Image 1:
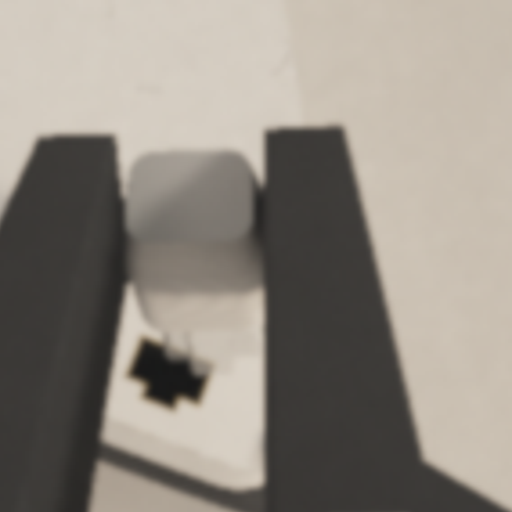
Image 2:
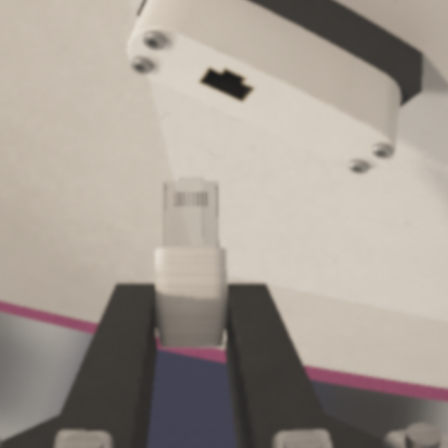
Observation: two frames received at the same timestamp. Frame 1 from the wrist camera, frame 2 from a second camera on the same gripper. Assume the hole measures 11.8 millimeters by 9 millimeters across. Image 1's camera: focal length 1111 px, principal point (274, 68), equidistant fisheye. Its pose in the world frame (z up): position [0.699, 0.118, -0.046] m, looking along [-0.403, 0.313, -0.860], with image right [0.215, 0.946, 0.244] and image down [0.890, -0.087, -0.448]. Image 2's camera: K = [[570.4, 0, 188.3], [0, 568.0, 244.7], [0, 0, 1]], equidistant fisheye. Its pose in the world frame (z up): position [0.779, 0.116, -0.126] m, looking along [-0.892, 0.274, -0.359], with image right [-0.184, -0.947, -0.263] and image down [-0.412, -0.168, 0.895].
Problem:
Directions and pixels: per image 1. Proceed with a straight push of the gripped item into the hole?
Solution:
No. Swing the gripped item's rear end 15 deg to the right and 10 deg toward the bottom of the picture, pivoting on its tip. Turn it 19 deg clockwise, as seen from its rear end. Shift the gripped item 0.9 mm to the left and 1.5 mm toward the top of the picture. Then guide it straight in.
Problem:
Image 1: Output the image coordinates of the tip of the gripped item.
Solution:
(214, 335)
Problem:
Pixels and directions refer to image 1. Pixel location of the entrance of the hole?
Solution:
(170, 370)
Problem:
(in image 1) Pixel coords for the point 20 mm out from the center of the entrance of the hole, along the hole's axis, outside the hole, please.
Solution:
(193, 342)
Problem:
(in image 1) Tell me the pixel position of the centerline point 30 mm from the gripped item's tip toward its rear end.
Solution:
(194, 221)
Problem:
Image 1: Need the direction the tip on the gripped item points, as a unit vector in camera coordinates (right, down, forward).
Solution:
[0.02, 0.60, 0.80]
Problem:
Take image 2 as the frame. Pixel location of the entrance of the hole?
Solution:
(226, 85)
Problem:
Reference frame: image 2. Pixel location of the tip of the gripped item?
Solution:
(191, 184)
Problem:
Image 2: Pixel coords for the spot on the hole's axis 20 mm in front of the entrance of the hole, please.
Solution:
(206, 150)
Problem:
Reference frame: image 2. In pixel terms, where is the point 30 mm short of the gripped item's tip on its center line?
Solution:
(191, 320)
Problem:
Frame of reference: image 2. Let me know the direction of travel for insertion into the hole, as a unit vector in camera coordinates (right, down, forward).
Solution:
[0.26, -0.90, 0.36]
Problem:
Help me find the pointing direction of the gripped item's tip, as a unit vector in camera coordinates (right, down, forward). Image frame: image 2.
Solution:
[0.00, -0.98, 0.21]
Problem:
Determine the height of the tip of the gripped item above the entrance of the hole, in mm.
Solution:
30.5 mm
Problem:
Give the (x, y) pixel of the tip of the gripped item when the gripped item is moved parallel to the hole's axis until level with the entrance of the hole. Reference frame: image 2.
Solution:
(223, 80)
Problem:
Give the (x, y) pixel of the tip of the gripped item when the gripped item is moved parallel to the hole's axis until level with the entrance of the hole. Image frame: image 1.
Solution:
(175, 380)
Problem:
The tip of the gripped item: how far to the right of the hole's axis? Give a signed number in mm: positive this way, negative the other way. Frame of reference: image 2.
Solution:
-1.0
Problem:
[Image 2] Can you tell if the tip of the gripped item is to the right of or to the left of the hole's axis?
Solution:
left
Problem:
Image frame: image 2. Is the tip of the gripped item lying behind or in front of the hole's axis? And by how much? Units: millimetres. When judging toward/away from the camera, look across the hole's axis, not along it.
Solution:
in front, 1.4 mm
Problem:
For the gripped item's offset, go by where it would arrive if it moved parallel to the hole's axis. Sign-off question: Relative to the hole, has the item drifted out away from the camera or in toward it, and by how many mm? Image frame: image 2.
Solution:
In toward the camera, 1.4 mm
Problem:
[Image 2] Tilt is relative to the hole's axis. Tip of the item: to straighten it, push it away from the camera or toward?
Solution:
Away
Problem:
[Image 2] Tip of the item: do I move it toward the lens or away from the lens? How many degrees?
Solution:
Away from the lens, 8°
